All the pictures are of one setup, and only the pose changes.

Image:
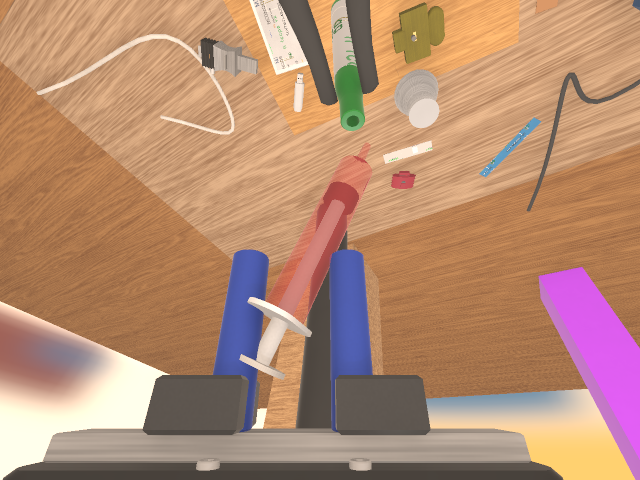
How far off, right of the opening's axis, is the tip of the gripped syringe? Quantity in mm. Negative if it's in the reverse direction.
+5.2
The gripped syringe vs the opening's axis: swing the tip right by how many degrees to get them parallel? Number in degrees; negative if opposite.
-24.6
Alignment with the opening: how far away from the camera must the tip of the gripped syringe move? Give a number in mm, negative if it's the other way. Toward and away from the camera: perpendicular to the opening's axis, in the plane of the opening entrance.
-4.7
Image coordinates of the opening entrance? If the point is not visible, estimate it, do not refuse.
[352, 121]

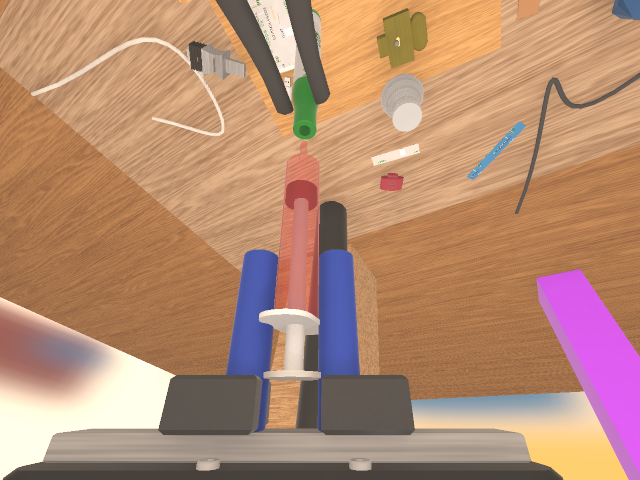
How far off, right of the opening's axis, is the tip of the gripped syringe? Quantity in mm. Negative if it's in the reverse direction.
0.0
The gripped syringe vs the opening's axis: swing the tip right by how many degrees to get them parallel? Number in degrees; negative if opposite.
0.0
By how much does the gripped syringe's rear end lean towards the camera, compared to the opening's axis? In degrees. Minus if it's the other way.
0.0
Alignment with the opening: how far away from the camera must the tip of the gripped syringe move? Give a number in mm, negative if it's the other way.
-0.4
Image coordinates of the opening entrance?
[304, 130]

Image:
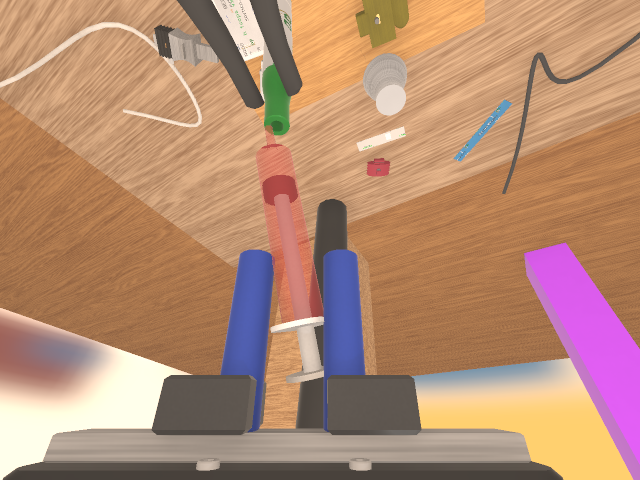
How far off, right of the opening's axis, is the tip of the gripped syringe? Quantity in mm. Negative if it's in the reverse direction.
-3.5
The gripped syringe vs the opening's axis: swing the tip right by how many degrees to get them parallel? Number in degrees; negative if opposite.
+9.7
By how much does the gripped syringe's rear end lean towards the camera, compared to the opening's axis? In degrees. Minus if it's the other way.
-5.7
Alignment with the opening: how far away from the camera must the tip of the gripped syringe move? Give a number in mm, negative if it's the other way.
+1.2
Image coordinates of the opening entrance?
[276, 126]

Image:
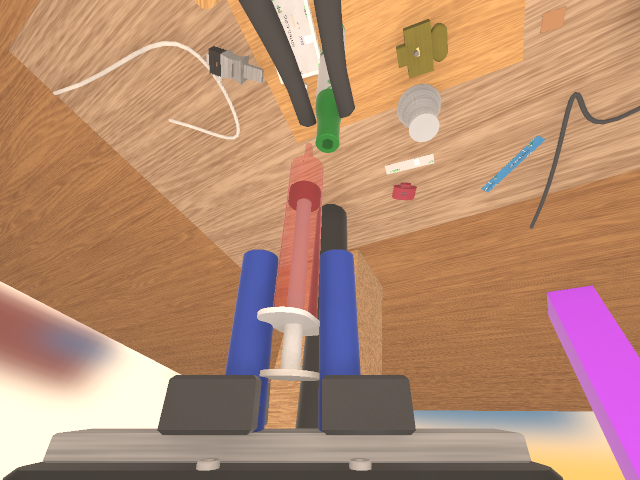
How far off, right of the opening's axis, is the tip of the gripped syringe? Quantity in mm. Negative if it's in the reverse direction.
-8.4
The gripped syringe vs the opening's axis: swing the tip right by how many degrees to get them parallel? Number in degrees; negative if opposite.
+0.8
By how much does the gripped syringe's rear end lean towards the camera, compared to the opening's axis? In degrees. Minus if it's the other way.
+0.5
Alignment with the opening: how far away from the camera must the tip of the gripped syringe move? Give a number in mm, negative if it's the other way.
-1.1
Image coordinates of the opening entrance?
[327, 144]
